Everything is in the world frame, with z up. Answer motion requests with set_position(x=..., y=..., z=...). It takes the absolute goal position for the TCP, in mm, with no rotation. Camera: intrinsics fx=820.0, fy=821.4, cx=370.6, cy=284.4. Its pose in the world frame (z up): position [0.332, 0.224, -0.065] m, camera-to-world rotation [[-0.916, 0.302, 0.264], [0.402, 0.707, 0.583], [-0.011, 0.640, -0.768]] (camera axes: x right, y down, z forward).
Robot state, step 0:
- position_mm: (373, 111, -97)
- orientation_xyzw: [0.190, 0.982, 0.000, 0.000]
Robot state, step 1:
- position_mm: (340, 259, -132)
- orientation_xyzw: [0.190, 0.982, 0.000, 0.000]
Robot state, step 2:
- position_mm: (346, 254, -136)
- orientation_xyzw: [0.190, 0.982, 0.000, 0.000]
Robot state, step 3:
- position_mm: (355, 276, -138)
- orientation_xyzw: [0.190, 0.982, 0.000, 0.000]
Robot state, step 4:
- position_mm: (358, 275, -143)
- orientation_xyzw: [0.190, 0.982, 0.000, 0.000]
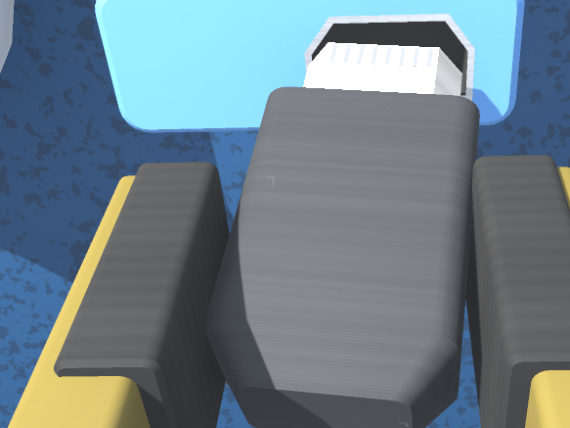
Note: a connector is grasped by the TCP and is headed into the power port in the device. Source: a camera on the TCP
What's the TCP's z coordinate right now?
-143 mm
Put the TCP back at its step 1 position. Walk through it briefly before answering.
Now at (358, 275, -143)
Move by (-18, -16, 11)
x: 358 - 18 = 340
y: 275 - 16 = 259
z: -143 + 11 = -132
=> set_position(x=340, y=259, z=-132)
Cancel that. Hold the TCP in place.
set_position(x=358, y=275, z=-143)
